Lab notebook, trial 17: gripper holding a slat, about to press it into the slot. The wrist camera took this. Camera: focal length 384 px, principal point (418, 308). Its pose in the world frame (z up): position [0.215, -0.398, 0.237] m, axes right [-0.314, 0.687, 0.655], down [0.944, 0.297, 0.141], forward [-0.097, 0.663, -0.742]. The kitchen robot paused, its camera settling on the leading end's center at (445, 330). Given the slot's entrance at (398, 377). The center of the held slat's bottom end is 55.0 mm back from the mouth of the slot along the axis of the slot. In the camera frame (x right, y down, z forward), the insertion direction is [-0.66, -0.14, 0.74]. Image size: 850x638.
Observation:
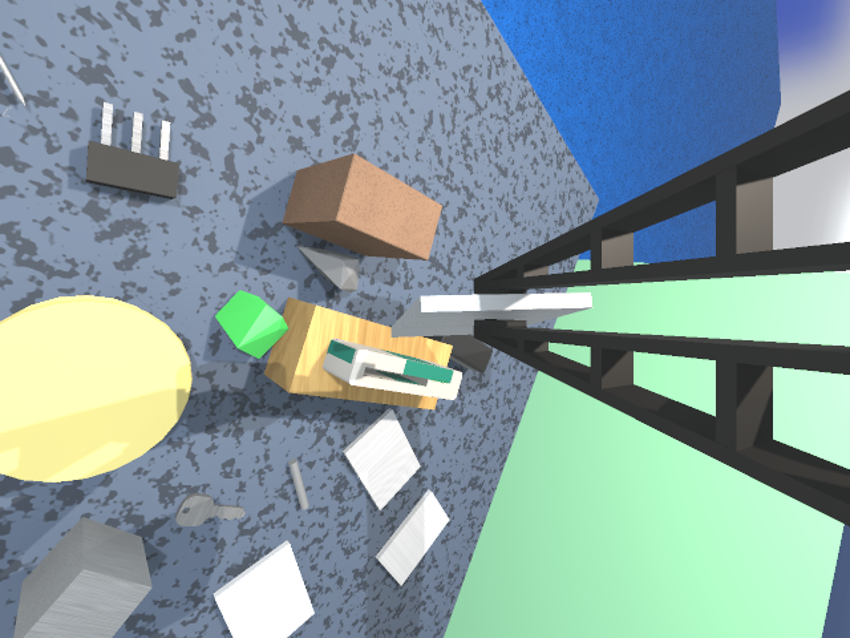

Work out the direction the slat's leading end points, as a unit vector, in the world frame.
[0.12, 0.57, -0.81]
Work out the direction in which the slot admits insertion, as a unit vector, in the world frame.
[0.00, 0.00, -1.00]
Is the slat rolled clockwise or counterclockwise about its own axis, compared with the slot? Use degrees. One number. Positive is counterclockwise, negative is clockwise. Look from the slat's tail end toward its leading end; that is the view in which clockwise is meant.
+16
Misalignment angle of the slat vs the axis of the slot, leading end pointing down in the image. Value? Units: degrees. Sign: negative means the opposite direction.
+6
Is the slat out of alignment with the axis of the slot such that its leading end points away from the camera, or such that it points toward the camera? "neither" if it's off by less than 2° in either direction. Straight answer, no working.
away
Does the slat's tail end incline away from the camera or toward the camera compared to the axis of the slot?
toward
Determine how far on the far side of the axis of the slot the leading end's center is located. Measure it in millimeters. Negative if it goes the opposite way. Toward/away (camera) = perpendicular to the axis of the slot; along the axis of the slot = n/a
-30.7
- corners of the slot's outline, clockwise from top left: (365, 366), (428, 379), (426, 386), (363, 375)
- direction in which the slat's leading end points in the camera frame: [-0.18, 0.17, 0.97]
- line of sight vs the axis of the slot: 42°
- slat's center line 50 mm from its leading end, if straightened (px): (534, 353)
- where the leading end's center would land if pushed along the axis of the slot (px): (380, 313)
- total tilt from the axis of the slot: 36°
